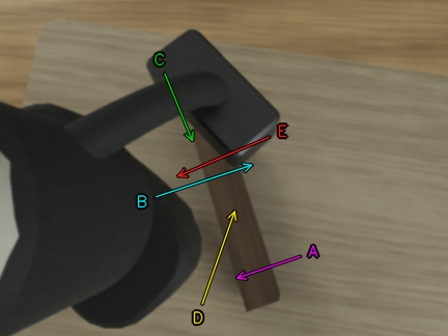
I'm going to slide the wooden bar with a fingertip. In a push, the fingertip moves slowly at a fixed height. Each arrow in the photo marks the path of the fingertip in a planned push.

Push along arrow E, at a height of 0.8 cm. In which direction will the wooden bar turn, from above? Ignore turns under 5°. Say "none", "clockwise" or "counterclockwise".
counterclockwise

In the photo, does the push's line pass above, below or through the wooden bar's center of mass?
Above it

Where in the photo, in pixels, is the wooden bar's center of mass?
(235, 212)

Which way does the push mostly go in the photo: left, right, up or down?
left

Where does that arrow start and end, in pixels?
From (269, 137) to (178, 175)
